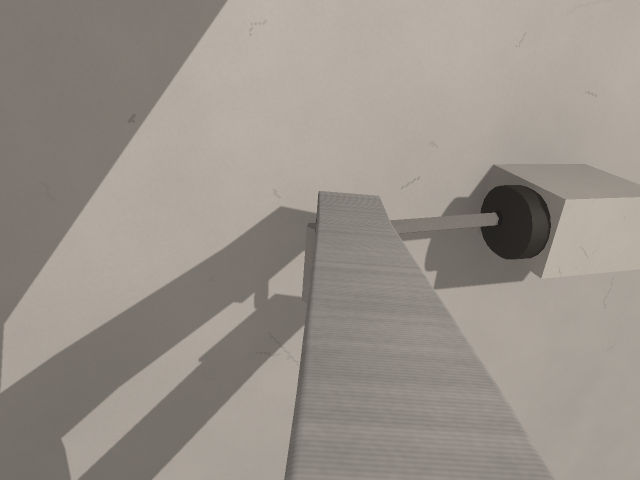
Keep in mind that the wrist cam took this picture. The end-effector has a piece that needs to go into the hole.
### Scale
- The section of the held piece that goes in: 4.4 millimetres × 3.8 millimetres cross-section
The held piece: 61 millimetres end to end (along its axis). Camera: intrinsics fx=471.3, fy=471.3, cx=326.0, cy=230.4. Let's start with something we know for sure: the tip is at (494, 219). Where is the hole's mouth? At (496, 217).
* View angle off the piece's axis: 50 degrees
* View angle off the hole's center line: 52 degrees
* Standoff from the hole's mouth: 3 mm
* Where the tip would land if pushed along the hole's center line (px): (502, 218)
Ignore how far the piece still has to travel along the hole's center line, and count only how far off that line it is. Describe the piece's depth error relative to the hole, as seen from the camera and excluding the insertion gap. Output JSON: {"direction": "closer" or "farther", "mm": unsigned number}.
{"direction": "closer", "mm": 3}
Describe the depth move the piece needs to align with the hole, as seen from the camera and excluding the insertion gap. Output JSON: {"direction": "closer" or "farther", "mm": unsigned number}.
{"direction": "farther", "mm": 3}
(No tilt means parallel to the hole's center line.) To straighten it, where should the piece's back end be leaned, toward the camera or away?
It should be leaned away from the camera.
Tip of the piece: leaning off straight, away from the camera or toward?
Away
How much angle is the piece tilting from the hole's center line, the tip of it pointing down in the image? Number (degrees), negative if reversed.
-2
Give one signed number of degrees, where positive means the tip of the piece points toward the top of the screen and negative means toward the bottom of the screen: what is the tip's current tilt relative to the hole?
2
